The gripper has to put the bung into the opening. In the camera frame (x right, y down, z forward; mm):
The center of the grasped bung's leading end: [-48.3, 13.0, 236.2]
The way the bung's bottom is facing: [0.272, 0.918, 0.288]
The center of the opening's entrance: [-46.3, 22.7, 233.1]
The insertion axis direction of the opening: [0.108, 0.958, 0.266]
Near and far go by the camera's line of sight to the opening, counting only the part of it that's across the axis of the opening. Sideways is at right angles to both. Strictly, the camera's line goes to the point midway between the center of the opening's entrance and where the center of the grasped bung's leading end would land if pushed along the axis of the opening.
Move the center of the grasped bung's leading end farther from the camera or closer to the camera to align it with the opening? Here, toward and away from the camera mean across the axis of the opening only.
closer
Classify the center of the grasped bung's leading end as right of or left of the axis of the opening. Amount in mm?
0.3 mm right
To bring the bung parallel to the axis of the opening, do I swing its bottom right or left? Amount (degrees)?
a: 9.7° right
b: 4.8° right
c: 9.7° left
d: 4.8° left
c
